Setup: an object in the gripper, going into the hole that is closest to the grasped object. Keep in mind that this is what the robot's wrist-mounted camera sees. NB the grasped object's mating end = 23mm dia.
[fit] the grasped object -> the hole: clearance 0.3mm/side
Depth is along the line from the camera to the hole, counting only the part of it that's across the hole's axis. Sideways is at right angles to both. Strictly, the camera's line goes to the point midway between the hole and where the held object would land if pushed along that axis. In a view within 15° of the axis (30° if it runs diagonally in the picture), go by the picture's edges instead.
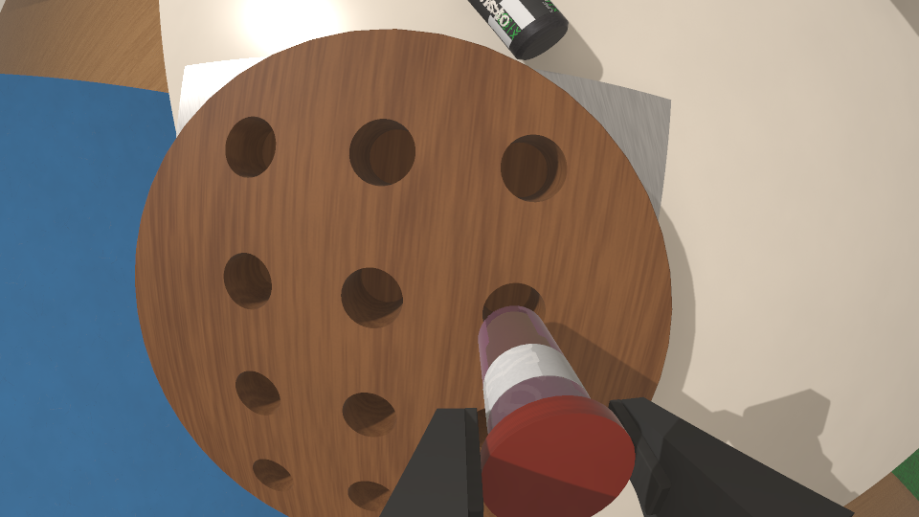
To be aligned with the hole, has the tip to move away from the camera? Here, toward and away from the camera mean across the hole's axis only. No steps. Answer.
No
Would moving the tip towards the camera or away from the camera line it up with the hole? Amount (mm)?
Towards, 3 mm
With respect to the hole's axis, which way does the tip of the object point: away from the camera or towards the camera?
Away
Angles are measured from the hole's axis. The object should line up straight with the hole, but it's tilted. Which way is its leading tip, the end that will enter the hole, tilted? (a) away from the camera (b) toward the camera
a
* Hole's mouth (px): (514, 313)
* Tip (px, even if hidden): (512, 337)
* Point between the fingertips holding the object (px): (543, 418)
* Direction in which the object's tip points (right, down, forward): [0.01, -0.16, 0.99]
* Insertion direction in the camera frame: [0.00, -0.21, 0.98]
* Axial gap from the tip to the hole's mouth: 13 mm
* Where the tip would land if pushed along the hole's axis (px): (507, 322)
